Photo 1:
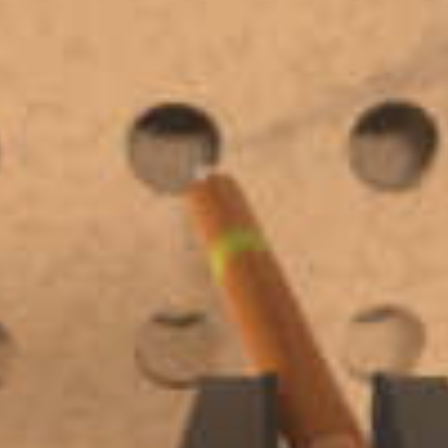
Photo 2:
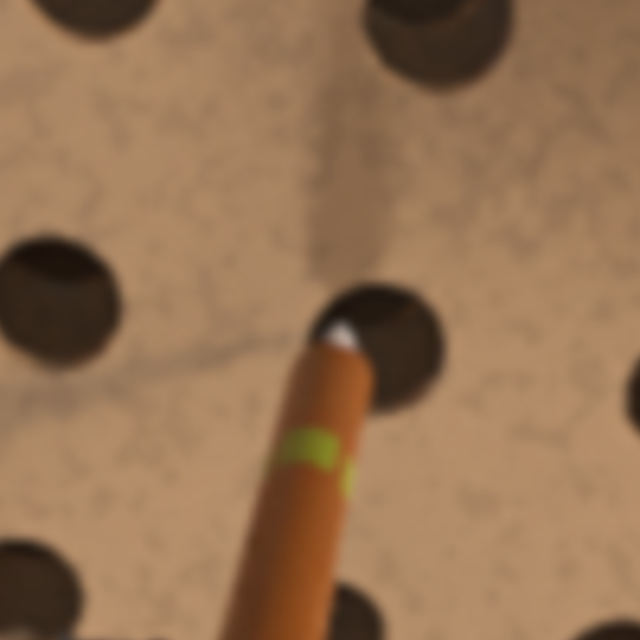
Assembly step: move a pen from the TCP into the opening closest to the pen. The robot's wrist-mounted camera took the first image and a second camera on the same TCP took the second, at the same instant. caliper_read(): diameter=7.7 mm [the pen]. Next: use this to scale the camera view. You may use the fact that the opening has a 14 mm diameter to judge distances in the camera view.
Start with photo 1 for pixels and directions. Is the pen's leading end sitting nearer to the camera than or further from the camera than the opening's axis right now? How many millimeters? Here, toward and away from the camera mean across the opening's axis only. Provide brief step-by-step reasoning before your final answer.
Photo 1: leading end at (202, 167), opening at (174, 149)
Photo 2: leading end at (341, 328), opening at (375, 350)
Let g be the gap along the axis, d the offset away from photo 1's camera, and s the offset to the right in photo 1
s ≈ 3.8 mm
In photo 1 it looks 2.6 mm out along the axis: 0.34 g + 0.94 d - 0.02 s = 2.6
In photo 2 it looks -2.6 mm out along the axis: 0.36 g - 0.9 d - 0.25 s = -2.6
Solving: g = 1.3 mm, d = 2.4 mm
Answer: 2.4 mm further
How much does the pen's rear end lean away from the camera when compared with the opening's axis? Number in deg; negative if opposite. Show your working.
Leading end at (202, 167)
50 mm back along its center line: (265, 308)
If it were straight, that would be at (214, 318)
The difference has a component of 5.3 px nearer to the camera
At about 7.69 px/mm, that's 5.3 / 7.69 = 0.7 mm
Its rear end leans asin(0.7 / 50) = 1° that way, so its leading end points further from the camera
Answer: -1
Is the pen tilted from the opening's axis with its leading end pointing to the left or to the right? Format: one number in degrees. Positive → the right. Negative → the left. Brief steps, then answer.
Leading end at (202, 167)
50 mm back along its center line: (265, 308)
If it were straight, that would be at (214, 318)
The difference has a component of 50.9 px to the right
At about 8.43 px/mm, that's 50.9 / 8.43 = 6.0 mm
Its rear end leans asin(6.0 / 50) = 7° that way, so its leading end points to the left
Answer: -7
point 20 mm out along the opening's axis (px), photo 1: (177, 201)
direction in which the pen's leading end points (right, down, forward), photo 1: [-0.21, -0.52, 0.83]
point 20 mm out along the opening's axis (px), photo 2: (387, 431)
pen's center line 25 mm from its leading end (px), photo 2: (318, 429)
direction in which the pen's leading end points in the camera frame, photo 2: [0.12, -0.55, 0.83]
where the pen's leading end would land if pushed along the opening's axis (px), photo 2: (340, 323)
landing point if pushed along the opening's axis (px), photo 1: (201, 164)
